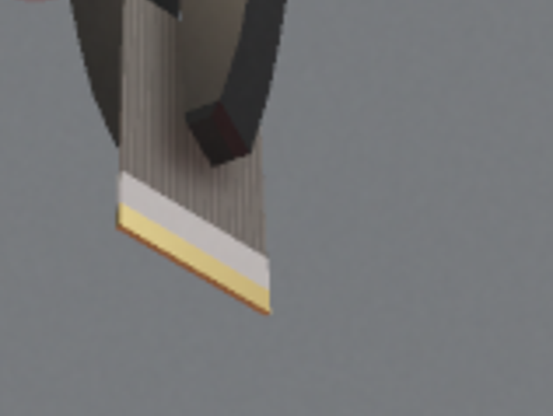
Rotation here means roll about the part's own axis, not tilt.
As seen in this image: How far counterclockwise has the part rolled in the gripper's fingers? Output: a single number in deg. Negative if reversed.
+27
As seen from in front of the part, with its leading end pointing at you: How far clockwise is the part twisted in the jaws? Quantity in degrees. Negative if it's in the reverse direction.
-27
